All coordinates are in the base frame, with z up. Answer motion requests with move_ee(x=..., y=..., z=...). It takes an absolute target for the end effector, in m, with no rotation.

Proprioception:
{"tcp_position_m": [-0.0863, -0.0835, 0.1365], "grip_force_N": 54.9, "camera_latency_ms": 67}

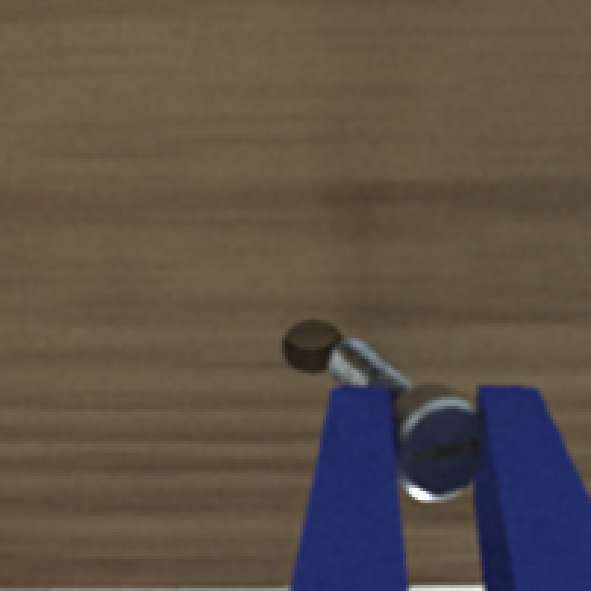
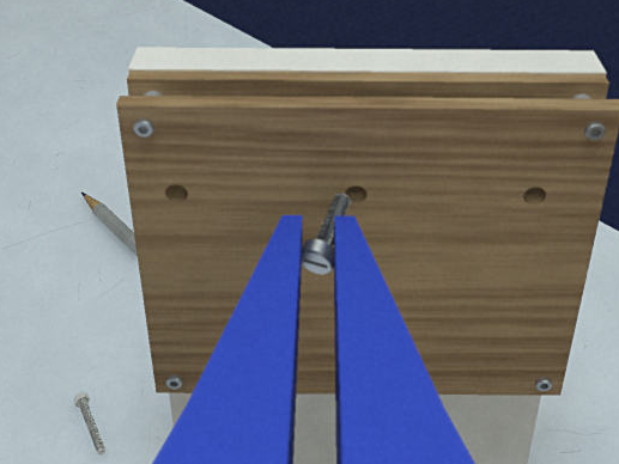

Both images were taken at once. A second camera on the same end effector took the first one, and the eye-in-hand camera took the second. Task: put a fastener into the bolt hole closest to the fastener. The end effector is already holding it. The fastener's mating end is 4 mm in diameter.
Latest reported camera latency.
67 ms
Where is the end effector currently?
[-0.0863, -0.0835, 0.1365]
